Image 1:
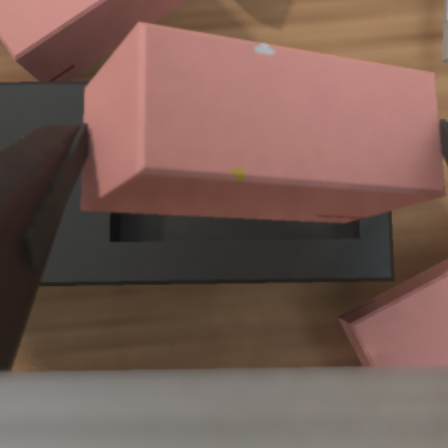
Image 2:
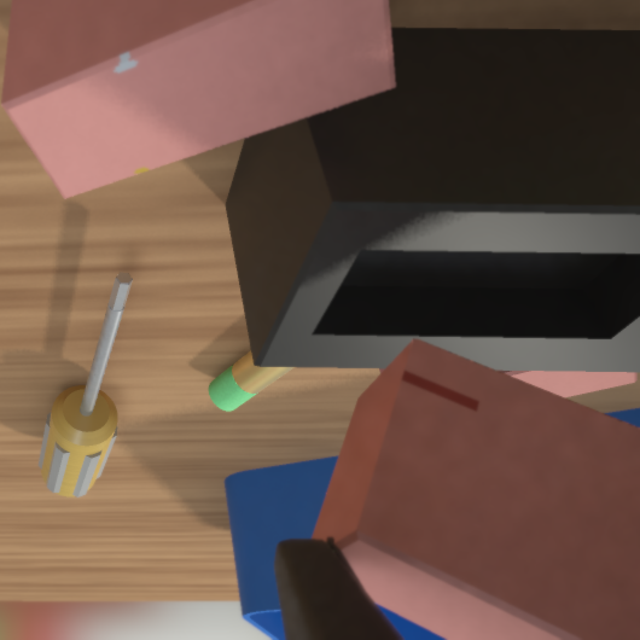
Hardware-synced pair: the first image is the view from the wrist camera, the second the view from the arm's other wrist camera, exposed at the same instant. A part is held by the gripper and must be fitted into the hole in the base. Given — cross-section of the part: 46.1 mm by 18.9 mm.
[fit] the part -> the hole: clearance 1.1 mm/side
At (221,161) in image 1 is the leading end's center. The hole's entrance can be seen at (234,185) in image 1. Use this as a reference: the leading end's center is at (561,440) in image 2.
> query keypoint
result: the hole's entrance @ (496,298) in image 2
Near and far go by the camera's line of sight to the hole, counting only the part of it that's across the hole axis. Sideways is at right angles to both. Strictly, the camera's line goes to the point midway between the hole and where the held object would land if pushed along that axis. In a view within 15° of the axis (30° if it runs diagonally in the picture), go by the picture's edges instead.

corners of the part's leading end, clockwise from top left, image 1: (88,94), (333,124), (338,219), (84,207)
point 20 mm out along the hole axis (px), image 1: (229,171)
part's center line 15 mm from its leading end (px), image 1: (262,139)
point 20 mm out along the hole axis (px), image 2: (552,421)
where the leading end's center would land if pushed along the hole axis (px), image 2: (499,304)
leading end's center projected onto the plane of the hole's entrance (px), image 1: (228,178)
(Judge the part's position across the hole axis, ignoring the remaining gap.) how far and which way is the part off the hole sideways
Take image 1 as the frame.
1 mm left
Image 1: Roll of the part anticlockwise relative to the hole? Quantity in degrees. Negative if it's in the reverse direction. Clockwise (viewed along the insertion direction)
0.0
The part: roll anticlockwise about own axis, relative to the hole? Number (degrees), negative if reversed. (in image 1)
0.0
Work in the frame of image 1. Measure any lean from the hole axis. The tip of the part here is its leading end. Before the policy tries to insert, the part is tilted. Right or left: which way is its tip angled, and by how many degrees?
Left, 27.3 degrees
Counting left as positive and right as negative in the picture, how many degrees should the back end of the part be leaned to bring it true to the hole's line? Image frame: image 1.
27.3°
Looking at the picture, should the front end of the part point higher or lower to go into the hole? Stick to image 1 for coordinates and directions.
higher
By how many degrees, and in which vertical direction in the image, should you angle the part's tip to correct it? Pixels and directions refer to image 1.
4.7° up
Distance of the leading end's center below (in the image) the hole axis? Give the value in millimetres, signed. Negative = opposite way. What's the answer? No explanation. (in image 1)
-1
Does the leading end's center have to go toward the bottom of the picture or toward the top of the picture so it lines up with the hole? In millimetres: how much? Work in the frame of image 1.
down, 1 mm
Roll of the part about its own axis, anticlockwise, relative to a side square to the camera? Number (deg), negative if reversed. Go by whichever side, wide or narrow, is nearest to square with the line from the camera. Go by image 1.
-30.1
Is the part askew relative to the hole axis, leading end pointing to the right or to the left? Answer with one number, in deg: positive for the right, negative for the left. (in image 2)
23.7
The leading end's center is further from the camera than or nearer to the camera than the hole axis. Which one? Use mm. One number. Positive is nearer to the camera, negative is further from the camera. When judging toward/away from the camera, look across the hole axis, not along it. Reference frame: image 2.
-2
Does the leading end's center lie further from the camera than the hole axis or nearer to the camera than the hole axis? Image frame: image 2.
further
